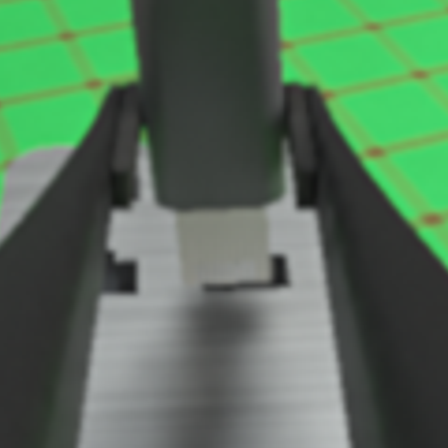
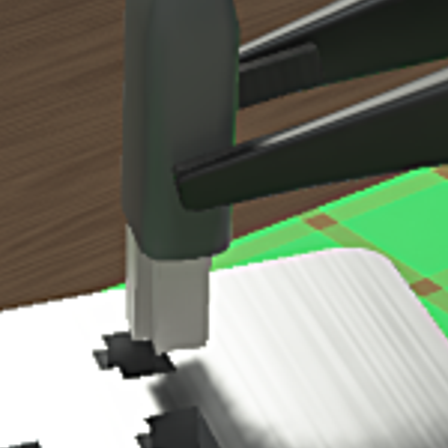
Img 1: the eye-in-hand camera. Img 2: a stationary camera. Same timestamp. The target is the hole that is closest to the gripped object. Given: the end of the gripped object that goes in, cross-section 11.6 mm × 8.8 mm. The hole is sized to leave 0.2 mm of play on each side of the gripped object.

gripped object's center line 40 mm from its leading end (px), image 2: [180, 50]

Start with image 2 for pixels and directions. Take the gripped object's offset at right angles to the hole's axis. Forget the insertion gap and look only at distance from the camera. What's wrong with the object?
Too close to the camera.

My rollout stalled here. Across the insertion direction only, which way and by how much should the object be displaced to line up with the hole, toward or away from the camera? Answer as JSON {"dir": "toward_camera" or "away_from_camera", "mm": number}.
{"dir": "away_from_camera", "mm": 1.8}

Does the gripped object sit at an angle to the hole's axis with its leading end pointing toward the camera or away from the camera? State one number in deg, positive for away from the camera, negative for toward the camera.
2
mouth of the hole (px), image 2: [138, 352]
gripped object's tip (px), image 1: [226, 266]
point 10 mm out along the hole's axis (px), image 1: [245, 215]
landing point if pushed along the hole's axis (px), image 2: [173, 357]
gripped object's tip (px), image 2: [171, 326]
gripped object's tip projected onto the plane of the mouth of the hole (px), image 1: [226, 292]
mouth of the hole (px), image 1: [245, 272]
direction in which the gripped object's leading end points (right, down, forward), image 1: [0.06, 0.81, 0.58]
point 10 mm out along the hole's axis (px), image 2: [133, 286]
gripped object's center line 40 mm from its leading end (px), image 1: [206, 15]

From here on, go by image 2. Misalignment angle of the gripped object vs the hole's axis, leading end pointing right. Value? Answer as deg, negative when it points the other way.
-4

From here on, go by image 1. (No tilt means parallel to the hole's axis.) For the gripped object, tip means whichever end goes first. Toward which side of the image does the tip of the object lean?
Right

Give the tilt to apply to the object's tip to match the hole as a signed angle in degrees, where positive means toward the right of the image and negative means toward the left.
-3°
